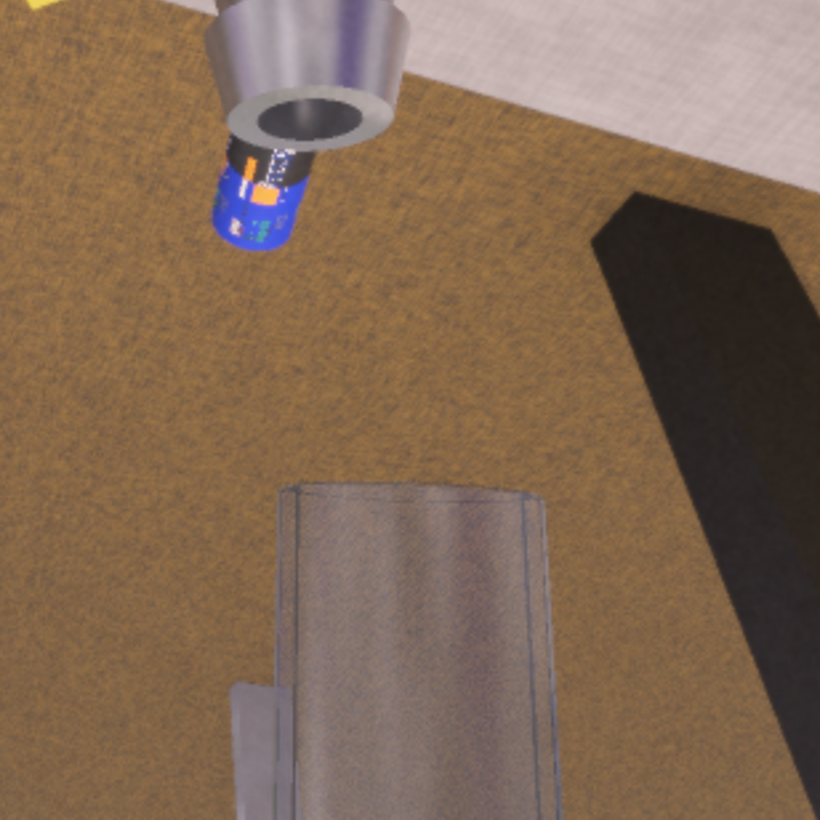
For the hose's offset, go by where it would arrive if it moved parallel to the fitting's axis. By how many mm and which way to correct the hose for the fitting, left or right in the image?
5.5 mm left
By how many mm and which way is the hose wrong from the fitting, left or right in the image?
5.5 mm right
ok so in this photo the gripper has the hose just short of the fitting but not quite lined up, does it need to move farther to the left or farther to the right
farther to the left
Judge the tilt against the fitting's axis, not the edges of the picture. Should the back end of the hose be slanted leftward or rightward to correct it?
It should be slanted rightward.
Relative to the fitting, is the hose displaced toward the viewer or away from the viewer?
Away from the viewer
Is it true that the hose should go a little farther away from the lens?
No
